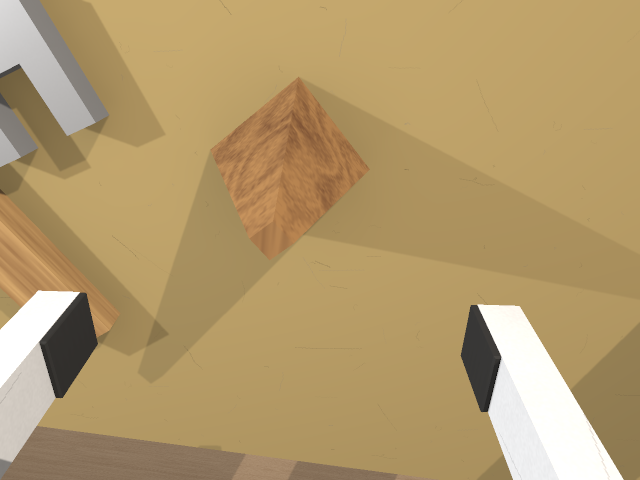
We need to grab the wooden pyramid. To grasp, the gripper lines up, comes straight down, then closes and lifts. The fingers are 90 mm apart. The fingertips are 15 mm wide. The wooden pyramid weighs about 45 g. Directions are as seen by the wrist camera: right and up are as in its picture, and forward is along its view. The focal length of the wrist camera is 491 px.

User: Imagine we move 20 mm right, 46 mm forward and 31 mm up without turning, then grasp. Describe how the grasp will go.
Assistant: It's held firmly, and lifts cleanly.

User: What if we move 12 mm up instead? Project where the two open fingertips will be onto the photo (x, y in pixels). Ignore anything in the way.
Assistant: (93, 268) and (465, 279)

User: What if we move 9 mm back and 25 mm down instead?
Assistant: (75, 434) and (476, 447)
